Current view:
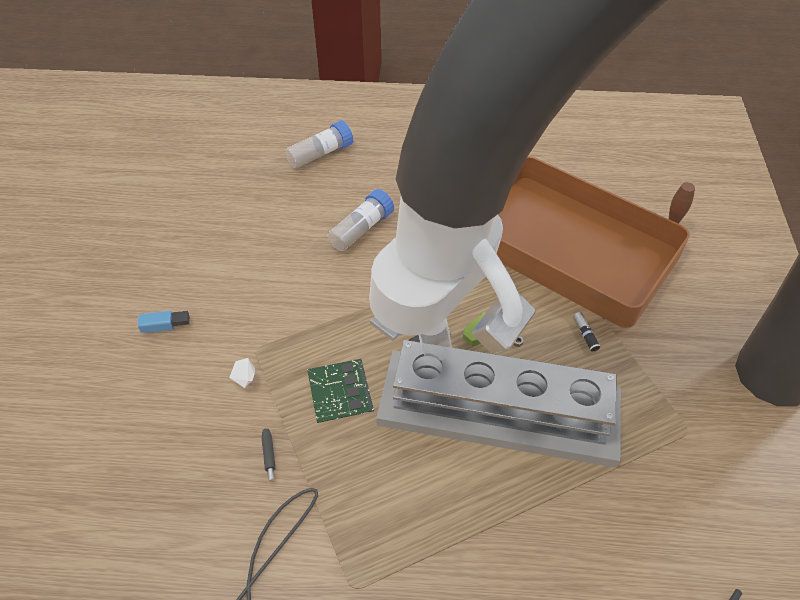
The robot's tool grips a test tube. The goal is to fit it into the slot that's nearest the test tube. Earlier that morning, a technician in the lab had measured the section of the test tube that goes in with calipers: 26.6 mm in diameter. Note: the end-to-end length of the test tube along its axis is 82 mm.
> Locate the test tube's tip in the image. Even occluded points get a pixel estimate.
(437, 348)
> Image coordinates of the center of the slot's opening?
(427, 366)
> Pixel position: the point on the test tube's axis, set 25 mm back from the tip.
(433, 333)
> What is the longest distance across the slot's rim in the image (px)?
30 px
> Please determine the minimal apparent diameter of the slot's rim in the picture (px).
26 px
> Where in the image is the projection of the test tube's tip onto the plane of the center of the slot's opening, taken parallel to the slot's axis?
(436, 356)
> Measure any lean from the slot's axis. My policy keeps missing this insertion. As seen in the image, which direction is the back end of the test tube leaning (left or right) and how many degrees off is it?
Left, 9 degrees
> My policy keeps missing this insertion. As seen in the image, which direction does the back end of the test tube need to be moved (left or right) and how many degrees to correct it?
Right, 9 degrees
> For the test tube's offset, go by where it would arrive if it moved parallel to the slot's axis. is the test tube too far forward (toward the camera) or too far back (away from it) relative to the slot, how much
too far back, 10 mm
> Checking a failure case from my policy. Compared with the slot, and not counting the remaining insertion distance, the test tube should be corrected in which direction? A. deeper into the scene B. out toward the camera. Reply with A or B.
B
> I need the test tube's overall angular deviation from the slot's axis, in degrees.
9°
